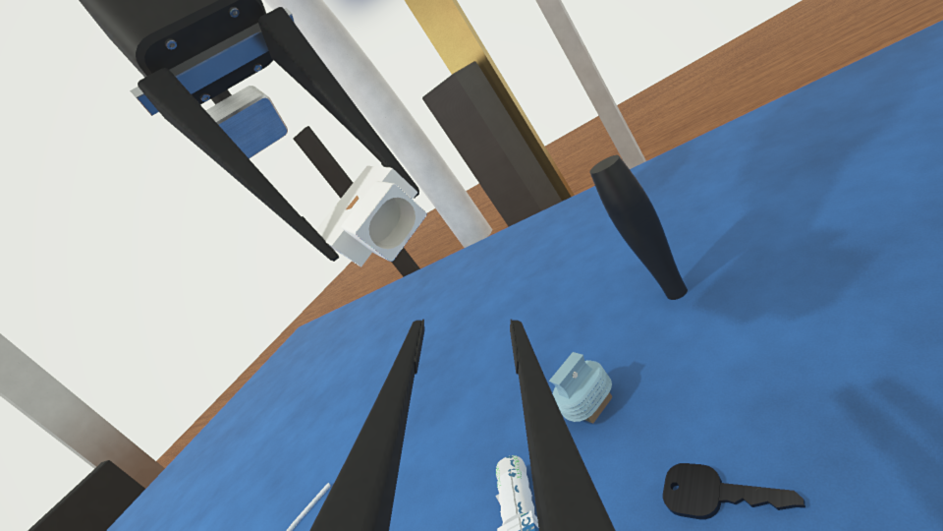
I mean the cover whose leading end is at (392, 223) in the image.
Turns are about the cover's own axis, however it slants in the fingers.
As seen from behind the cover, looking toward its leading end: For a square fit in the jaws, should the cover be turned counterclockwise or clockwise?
Counterclockwise
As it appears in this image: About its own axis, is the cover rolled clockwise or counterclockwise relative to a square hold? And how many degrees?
Counterclockwise, 15 degrees
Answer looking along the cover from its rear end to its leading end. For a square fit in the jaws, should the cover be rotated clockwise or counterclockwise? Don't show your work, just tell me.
Counterclockwise
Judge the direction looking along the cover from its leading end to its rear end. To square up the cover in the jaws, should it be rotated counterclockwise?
No
